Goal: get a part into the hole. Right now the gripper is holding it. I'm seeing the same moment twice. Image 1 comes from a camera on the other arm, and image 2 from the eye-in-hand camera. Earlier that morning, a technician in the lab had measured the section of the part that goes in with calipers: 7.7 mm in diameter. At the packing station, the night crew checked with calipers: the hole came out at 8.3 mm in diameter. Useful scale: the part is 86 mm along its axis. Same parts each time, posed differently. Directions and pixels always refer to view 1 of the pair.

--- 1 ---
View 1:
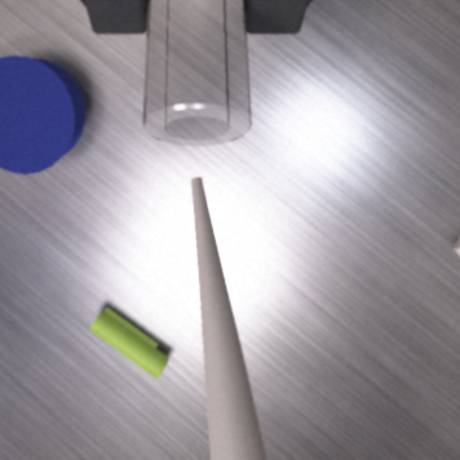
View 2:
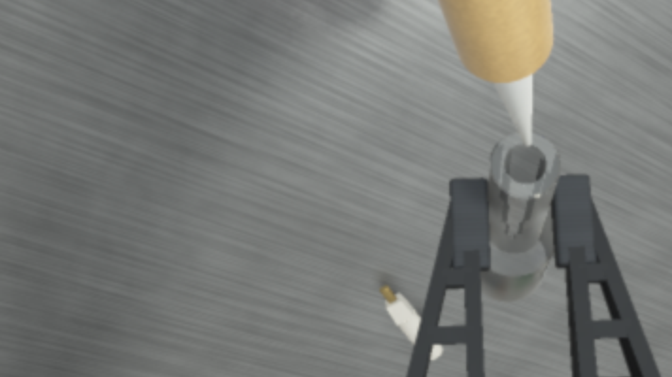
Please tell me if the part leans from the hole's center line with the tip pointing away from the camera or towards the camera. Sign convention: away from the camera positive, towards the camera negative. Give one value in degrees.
3
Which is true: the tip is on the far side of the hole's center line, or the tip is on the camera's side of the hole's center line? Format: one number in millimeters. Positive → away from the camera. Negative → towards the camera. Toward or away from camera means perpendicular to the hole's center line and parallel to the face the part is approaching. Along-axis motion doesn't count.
2.1
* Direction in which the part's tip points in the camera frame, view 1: [-0.14, -0.89, 0.44]

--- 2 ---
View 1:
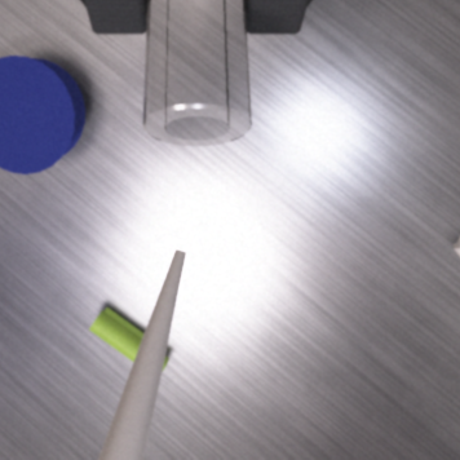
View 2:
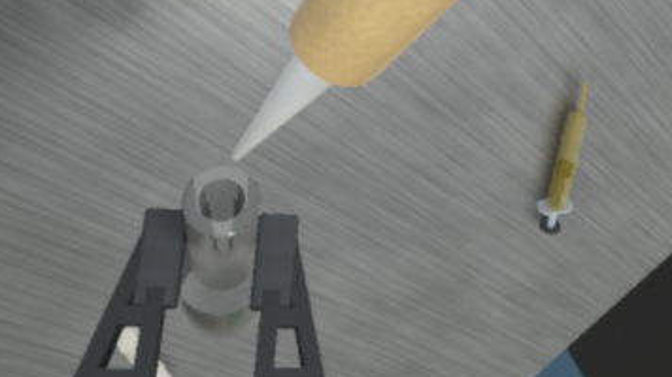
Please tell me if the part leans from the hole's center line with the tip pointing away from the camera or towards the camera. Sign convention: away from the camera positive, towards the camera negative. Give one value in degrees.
0
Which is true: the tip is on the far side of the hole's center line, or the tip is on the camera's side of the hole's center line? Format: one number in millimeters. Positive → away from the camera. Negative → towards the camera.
3.2
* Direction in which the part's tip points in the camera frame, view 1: [0.27, -0.88, 0.39]

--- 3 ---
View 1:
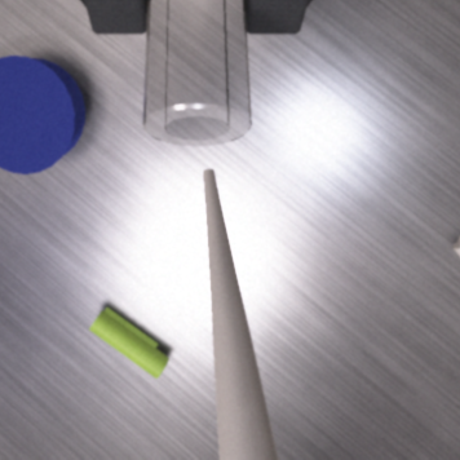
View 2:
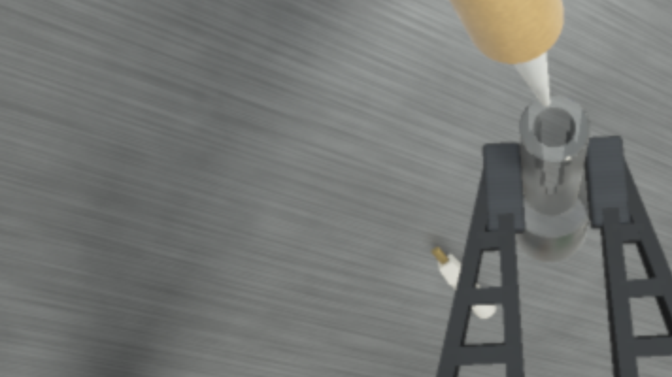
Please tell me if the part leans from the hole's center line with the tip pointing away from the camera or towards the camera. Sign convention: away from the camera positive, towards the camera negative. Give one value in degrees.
6
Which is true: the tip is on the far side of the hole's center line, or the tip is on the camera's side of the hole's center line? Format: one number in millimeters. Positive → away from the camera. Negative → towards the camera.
3.5
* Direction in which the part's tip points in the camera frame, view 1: [-0.12, -0.86, 0.49]

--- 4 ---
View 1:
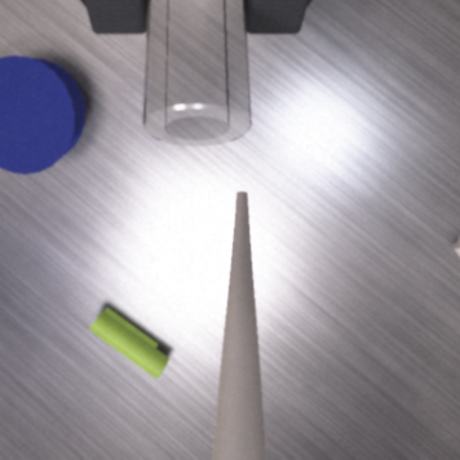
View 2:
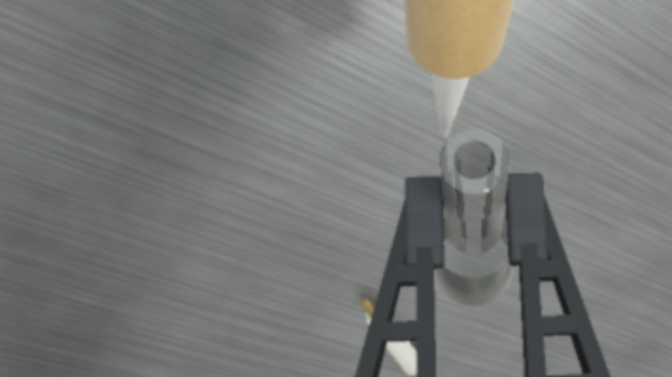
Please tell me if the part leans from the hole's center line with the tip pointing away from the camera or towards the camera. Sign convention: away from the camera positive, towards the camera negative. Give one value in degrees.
7
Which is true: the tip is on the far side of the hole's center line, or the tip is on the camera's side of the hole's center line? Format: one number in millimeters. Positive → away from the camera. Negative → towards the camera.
2.8
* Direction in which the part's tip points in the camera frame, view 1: [0.05, -0.86, 0.50]
